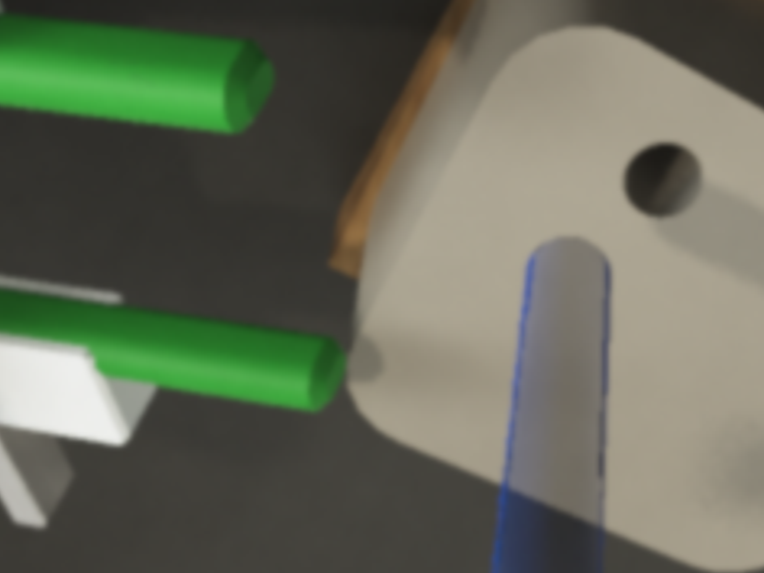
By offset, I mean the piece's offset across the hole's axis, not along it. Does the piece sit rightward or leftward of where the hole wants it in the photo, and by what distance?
Leftward, 11.8 mm
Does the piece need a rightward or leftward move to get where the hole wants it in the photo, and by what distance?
Rightward, 11.8 mm
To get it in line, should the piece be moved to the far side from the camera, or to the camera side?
To the far side from the camera, 4.6 mm.
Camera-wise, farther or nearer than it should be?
Nearer
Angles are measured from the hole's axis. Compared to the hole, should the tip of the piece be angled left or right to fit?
Left.
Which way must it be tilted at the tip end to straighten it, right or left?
left
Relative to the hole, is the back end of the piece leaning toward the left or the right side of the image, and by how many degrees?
Toward the left side, 3 degrees
